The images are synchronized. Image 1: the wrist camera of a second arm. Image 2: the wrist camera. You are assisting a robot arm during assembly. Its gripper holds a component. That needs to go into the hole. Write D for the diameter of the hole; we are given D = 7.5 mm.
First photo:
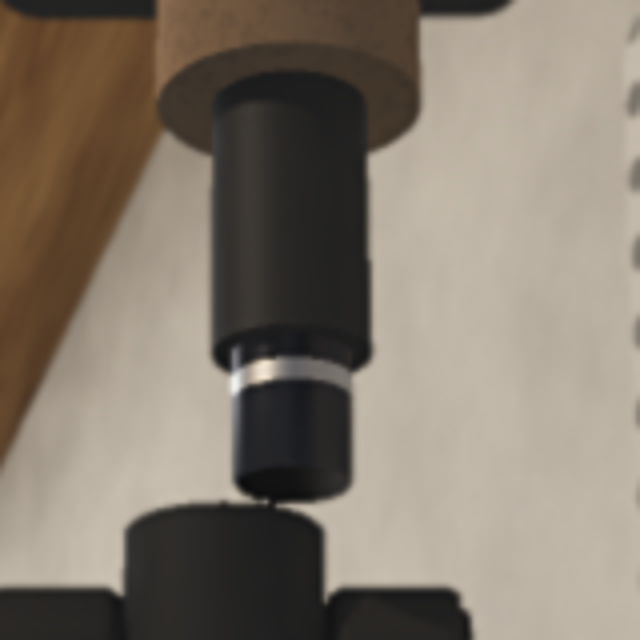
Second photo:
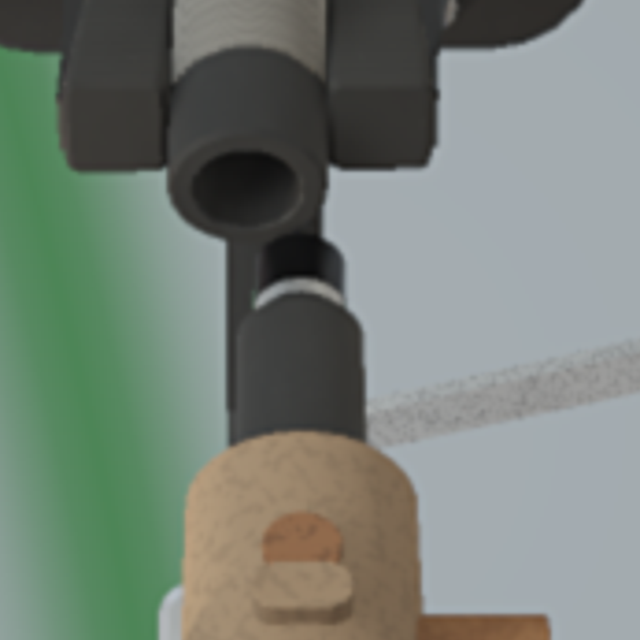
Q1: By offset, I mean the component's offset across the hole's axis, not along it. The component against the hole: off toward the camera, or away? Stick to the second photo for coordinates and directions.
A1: away
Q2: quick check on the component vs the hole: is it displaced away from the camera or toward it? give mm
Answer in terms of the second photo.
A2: away from the camera, 7.1 mm
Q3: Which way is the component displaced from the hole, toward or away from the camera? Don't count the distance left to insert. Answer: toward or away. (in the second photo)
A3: away
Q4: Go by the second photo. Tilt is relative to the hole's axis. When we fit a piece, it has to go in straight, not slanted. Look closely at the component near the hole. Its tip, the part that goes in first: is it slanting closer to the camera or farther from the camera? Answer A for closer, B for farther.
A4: B
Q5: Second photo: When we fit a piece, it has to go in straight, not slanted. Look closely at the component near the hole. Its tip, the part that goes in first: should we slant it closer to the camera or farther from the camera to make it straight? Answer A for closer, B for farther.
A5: A
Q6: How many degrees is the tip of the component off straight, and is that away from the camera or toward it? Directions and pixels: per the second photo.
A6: 2.7°, away from the camera
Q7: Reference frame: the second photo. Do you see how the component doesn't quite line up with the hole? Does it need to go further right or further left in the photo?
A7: It needs to go further left.
